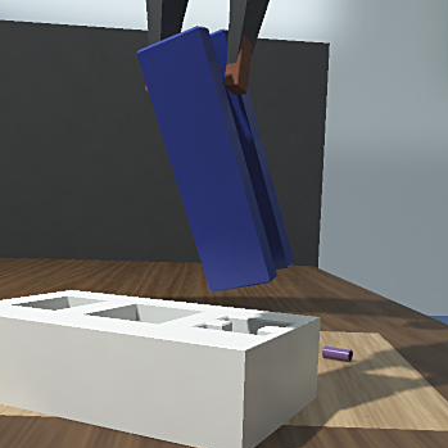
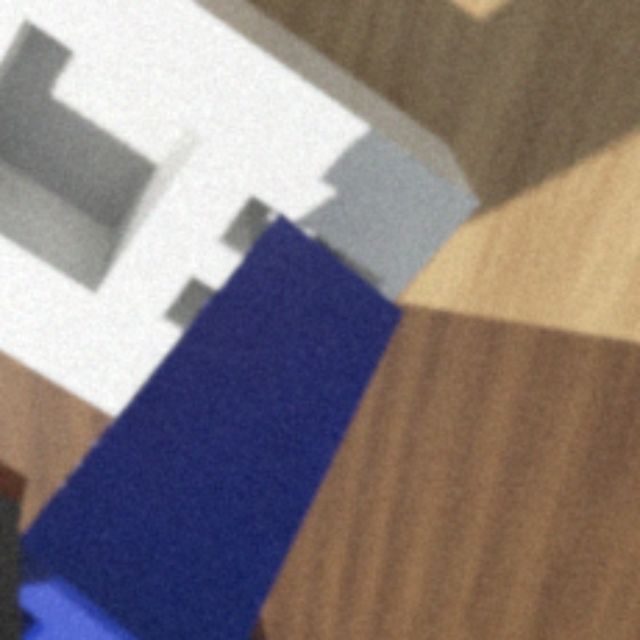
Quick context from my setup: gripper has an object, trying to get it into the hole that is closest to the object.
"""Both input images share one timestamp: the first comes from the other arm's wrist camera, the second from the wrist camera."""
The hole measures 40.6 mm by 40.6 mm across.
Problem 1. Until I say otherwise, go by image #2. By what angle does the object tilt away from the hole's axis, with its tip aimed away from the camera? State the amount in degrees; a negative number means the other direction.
-1

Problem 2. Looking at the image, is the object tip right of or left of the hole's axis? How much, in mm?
6 mm right

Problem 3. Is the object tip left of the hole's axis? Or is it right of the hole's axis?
right

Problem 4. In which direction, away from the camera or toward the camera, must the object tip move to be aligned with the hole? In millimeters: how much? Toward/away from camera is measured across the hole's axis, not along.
8 mm away
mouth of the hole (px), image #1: [244, 324]
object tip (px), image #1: [253, 277]
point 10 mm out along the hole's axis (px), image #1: [245, 306]
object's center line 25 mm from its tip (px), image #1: [241, 234]
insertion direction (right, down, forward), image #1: [-0.04, 0.99, 0.16]
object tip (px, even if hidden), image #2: [296, 310]
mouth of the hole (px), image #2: [270, 299]
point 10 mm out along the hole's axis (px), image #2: [270, 315]
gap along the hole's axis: 25 mm
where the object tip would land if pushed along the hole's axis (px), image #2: [293, 270]
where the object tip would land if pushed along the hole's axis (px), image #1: [252, 322]

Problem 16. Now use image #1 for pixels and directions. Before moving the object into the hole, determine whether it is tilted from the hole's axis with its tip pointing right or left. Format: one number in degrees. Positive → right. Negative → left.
18

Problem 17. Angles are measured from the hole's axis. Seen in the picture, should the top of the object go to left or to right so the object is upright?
right
